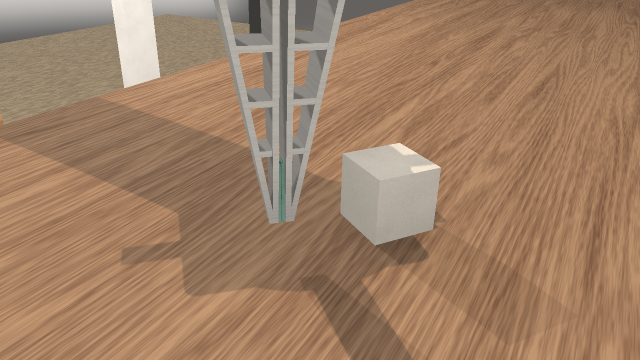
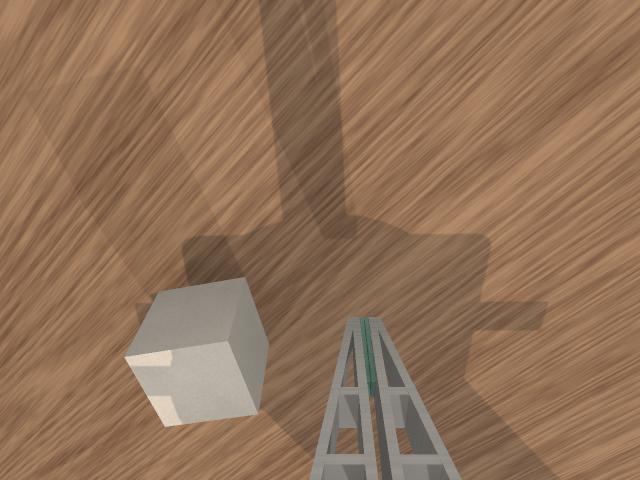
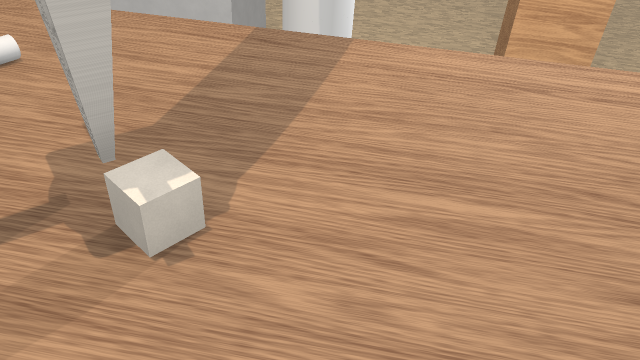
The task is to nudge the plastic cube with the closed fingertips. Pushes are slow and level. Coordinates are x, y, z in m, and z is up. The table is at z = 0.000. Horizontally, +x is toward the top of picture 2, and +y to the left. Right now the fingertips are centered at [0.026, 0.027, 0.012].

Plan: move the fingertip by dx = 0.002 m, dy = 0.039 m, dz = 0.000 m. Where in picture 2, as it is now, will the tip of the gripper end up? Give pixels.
[224, 318]

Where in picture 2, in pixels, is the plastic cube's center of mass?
[206, 349]

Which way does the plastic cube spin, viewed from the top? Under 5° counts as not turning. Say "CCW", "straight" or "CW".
CCW

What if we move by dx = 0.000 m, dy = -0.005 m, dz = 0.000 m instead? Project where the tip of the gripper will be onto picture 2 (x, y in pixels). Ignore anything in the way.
[380, 325]

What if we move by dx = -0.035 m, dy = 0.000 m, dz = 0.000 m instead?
[358, 407]

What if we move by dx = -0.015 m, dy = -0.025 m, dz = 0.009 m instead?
[453, 386]
